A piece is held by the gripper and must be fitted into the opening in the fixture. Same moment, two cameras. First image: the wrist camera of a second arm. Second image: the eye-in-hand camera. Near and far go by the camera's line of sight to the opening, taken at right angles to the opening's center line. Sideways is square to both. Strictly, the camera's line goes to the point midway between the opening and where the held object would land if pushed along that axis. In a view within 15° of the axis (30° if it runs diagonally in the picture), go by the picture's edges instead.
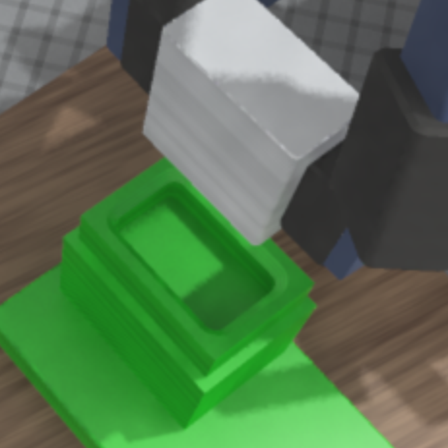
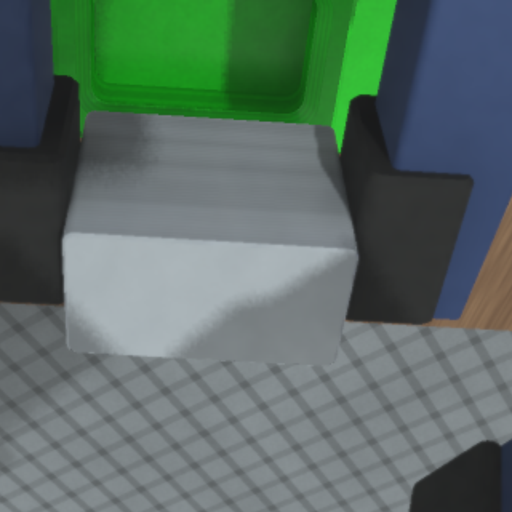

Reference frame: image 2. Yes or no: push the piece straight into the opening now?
Yes. It's lined up and straight, so guide it straight in.
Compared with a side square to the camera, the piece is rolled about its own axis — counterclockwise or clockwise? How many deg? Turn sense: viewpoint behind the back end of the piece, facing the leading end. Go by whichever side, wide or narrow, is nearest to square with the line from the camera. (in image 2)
4° clockwise
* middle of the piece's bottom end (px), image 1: [229, 165]
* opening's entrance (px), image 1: [196, 248]
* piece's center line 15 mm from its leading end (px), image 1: [251, 102]
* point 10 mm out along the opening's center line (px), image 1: [206, 220]
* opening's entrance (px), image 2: [200, 55]
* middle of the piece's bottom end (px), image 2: [206, 175]
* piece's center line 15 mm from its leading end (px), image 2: [206, 257]
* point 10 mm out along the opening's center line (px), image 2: [200, 91]
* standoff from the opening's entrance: 27.9 mm
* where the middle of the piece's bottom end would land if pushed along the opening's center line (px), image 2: [206, 60]
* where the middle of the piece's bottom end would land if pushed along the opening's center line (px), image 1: [196, 253]
